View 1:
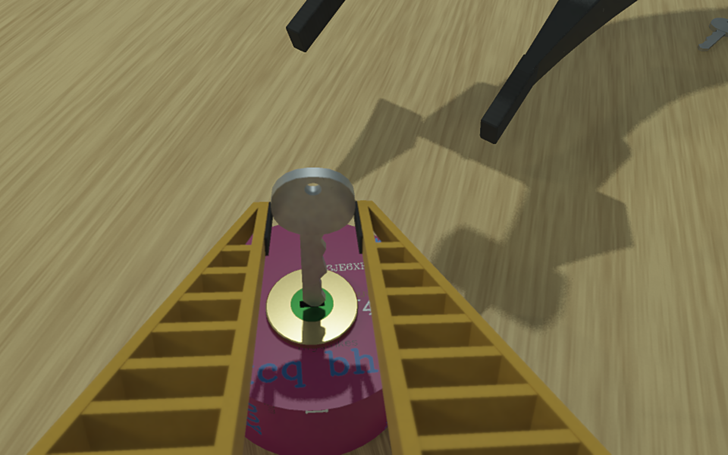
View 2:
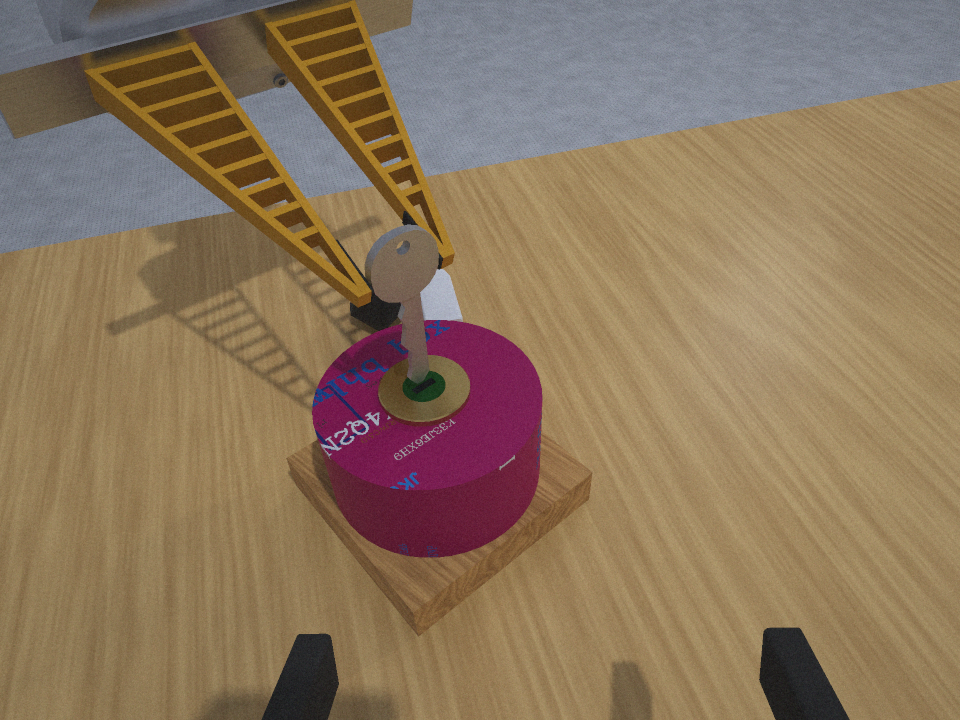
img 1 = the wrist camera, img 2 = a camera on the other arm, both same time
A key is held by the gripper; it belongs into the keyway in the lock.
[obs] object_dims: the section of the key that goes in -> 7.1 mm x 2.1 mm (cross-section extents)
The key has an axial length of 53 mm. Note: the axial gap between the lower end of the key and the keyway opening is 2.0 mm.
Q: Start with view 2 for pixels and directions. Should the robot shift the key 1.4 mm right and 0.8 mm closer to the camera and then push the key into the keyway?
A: No. Roll the key 3° counterclockwise, as seen from its tail end. Then make that move, and guide it straight in.

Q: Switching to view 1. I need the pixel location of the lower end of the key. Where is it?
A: (315,303)

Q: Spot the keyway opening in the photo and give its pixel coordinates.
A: (312,303)

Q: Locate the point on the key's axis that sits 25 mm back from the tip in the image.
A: (314,249)

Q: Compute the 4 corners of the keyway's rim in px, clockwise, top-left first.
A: (299,301), (324,299), (325,306), (299,308)

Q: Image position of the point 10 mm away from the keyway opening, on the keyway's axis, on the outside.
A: (311,283)

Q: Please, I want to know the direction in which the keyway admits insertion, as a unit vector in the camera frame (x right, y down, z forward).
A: [-0.05, 0.67, 0.74]

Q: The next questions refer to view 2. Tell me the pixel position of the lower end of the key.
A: (418,380)

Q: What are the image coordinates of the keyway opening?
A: (424,385)

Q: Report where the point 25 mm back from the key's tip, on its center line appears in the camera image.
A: (409,317)

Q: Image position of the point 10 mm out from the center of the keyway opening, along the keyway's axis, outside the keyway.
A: (420,362)

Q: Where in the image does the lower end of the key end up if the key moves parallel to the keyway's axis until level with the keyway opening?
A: (419,384)

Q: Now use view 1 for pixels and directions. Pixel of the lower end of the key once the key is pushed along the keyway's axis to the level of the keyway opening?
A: (315,307)

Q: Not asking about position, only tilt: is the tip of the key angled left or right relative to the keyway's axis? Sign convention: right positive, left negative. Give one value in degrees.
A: 0
